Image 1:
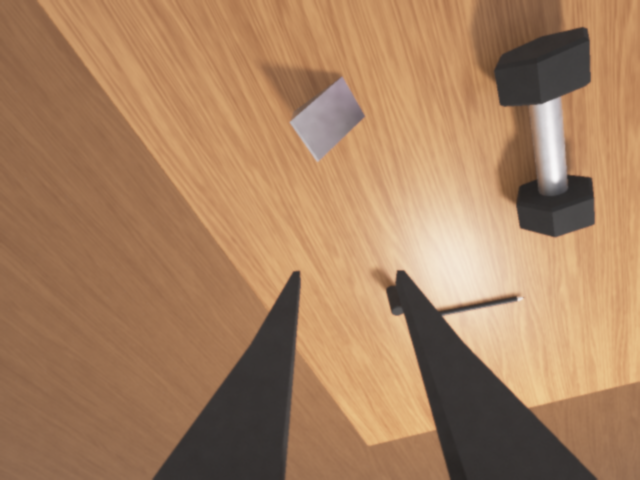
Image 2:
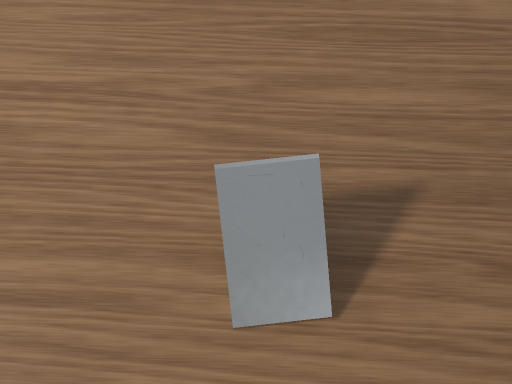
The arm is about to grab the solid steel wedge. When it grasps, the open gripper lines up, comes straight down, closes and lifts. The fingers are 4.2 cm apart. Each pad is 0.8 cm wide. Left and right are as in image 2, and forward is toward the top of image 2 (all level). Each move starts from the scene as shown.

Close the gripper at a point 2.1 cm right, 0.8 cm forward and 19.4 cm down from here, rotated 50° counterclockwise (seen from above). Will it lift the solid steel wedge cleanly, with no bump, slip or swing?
No

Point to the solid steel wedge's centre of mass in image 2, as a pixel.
(272, 232)

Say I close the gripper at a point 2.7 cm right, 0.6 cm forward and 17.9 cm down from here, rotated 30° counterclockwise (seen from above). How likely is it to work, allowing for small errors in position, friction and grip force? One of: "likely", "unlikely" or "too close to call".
unlikely

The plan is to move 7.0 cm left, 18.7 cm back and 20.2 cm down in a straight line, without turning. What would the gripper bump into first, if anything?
The dumbbell
